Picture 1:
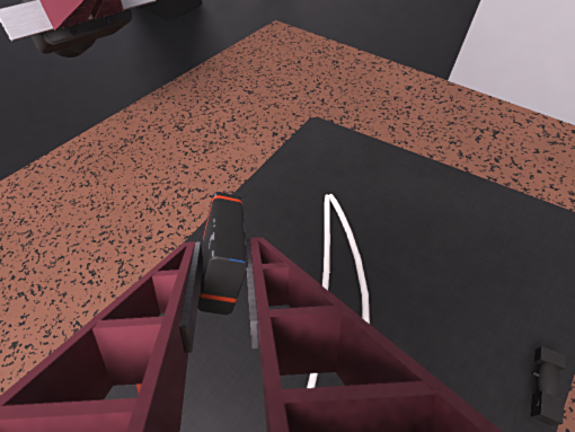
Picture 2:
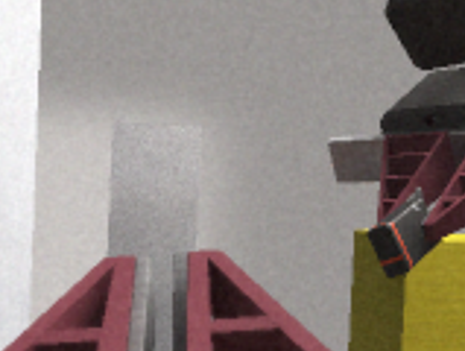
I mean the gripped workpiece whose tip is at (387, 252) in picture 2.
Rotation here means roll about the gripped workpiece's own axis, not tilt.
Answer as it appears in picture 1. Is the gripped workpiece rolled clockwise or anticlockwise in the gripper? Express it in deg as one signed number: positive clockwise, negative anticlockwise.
+18
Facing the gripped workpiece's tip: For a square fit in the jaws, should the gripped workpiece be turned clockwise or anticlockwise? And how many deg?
18° clockwise
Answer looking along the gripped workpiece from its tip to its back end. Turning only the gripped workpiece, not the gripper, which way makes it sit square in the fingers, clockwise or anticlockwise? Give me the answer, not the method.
clockwise
